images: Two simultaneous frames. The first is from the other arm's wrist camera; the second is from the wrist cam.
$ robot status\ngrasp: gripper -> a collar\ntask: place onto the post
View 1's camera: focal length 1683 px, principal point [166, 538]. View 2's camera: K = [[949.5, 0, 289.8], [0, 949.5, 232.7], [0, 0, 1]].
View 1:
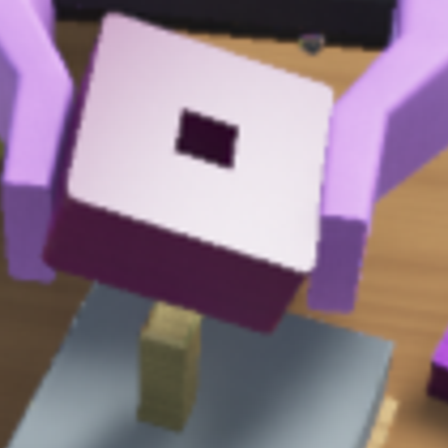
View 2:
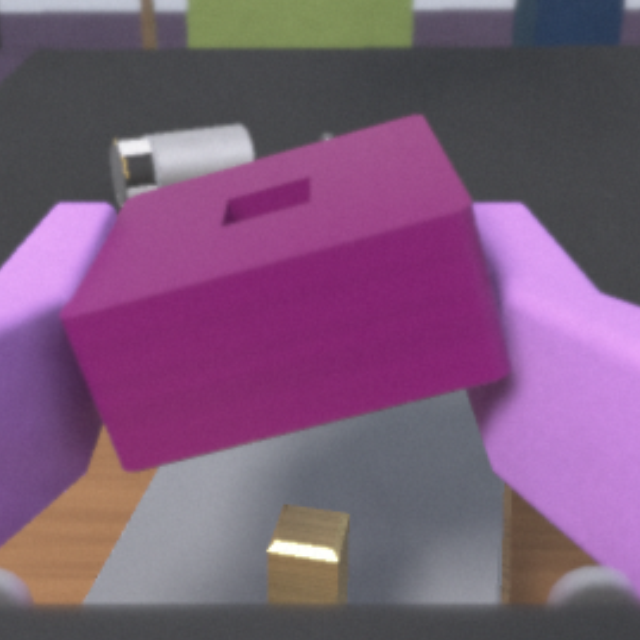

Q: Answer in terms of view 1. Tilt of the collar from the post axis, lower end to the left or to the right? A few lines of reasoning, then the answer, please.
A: Lower end at [174, 209]
10 mm back along its center line: [192, 169]
If it were straight, that would be at [176, 163]
The difference has a component of 16.9 px to the right
At about 6.23 px/mm, that's 16.9 / 6.23 = 2.7 mm
Its tail end leans asin(2.7 / 10) = 16° that way, so its lower end points to the left
Final answer: Left
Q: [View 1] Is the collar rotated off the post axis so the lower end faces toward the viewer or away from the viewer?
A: Away
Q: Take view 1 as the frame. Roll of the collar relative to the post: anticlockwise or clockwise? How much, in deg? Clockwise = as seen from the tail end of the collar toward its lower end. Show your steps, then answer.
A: Across its lower end, its midline runs from [59, 172] to [285, 244]
Matched to the post, that would run from [67, 154] to [280, 263]
So it's rolled about 13° anticlockwise
Final answer: 13° anticlockwise
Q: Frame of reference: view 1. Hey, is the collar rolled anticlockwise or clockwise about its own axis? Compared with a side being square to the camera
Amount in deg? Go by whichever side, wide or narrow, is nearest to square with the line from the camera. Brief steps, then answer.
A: Across its lower end, its midline runs from [59, 172] to [285, 244]
Square to the camera, that would run from [66, 155] to [281, 262]
So it's rolled about 11° anticlockwise
Final answer: 11° anticlockwise
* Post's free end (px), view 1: [170, 322]
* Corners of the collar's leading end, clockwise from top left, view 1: [79, 86], [296, 158], [273, 338], [38, 265]
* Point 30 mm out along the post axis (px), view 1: [175, 196]
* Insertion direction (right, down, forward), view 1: [-0.02, 0.58, 0.82]
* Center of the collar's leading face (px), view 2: [311, 339]
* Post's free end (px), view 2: [309, 526]
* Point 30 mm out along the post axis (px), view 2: [310, 316]
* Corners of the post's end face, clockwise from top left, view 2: [288, 504], [341, 512], [332, 549], [275, 541]
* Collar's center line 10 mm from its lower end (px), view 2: [286, 261]
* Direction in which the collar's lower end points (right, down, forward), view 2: [0.28, 0.91, 0.31]
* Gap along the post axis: 27.0 mm
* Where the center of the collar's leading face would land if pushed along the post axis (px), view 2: [310, 526]
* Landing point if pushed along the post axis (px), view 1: [169, 321]
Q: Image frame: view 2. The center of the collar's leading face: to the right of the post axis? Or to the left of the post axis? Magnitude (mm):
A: 0.1 mm right
